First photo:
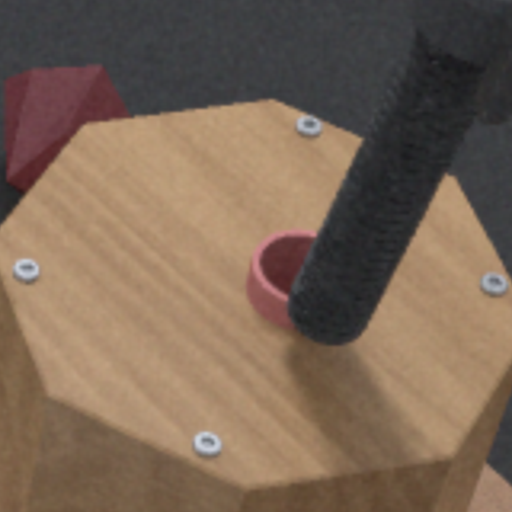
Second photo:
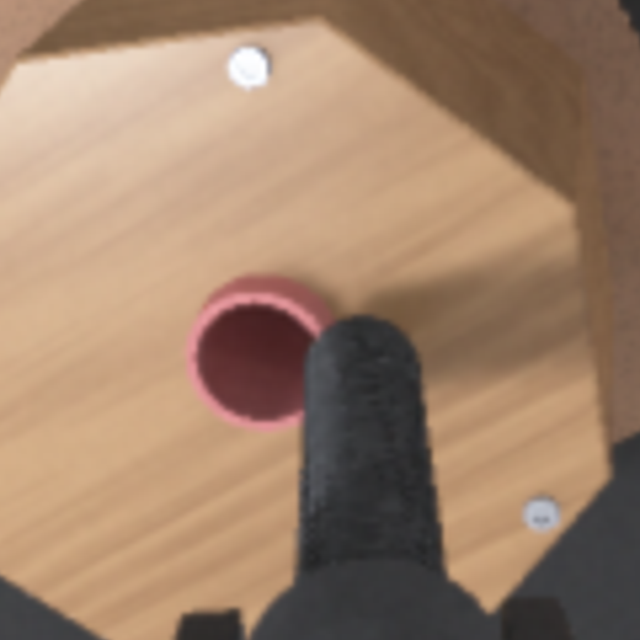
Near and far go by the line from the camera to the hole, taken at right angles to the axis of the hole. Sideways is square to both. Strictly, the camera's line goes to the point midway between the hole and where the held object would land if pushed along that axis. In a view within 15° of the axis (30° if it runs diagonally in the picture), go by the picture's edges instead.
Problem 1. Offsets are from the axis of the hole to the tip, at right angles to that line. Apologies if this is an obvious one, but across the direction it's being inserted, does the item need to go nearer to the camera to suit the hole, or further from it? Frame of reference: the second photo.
further

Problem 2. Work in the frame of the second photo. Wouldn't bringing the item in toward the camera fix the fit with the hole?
No

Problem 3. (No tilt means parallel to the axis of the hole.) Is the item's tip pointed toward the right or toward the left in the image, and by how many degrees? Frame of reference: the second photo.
Toward the left, 5.8°

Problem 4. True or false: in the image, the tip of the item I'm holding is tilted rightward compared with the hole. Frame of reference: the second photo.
False

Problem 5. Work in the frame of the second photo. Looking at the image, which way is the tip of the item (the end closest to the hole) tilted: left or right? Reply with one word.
left

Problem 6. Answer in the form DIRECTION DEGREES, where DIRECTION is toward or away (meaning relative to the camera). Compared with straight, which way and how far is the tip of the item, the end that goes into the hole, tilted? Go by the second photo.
away 6.4

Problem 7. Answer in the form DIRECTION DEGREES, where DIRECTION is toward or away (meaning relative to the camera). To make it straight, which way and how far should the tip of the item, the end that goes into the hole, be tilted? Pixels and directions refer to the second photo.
toward 6.4

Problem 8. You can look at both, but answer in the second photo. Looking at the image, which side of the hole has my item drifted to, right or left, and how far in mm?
Right, 13.2 mm

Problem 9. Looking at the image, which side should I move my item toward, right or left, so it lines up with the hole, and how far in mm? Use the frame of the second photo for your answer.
Left, 13.2 mm
